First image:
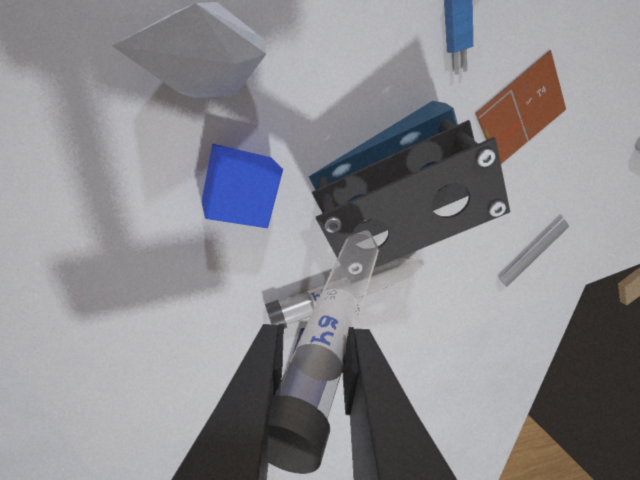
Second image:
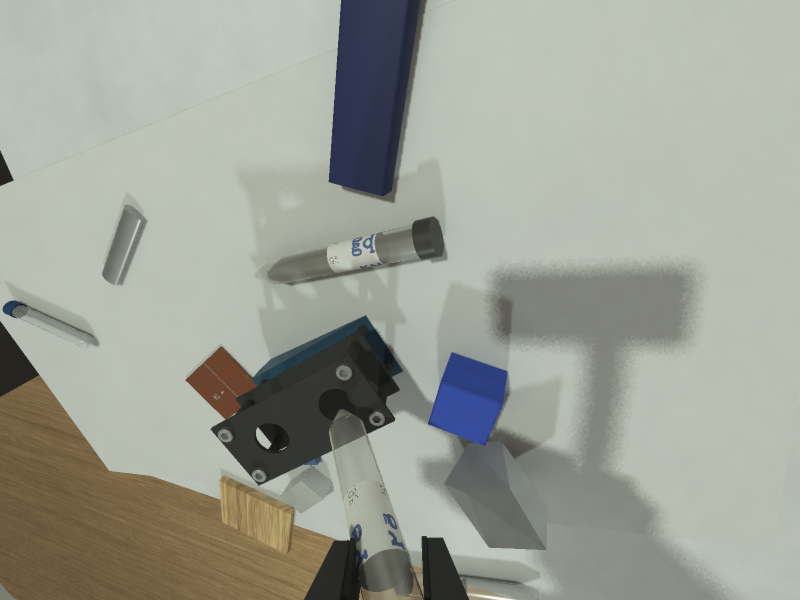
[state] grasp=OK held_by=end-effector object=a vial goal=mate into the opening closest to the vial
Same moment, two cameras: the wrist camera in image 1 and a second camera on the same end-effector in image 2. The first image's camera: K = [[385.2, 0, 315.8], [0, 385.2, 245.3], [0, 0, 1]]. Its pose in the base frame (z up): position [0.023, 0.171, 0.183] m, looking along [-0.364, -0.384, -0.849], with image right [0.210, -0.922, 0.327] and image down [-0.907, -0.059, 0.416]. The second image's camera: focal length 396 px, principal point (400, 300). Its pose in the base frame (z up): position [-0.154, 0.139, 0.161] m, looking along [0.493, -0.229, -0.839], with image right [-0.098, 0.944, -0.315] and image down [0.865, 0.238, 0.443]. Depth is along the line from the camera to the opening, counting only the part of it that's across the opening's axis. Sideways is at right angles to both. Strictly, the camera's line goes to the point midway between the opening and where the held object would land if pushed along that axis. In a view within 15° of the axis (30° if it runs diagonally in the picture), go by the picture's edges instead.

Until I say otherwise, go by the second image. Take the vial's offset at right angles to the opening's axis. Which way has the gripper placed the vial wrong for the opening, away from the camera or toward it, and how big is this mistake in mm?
Away from the camera, 0.9 mm.
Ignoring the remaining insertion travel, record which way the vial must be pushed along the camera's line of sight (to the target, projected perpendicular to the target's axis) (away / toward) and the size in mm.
Toward, 0.9 mm
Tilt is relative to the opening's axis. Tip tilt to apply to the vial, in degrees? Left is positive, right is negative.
-19°
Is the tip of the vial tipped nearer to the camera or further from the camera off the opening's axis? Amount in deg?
further, 9°
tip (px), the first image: (366, 233)
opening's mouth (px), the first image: (370, 235)
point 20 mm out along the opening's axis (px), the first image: (380, 262)
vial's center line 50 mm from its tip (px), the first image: (338, 309)
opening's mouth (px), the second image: (337, 405)
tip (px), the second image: (342, 412)
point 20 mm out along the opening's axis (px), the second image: (324, 435)
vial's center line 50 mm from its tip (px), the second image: (366, 502)
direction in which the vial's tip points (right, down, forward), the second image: [-0.29, -0.29, 0.91]
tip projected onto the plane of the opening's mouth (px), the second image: (343, 409)
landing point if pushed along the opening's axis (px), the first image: (365, 231)
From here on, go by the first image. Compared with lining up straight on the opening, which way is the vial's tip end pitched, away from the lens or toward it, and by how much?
Away from the lens, 9°
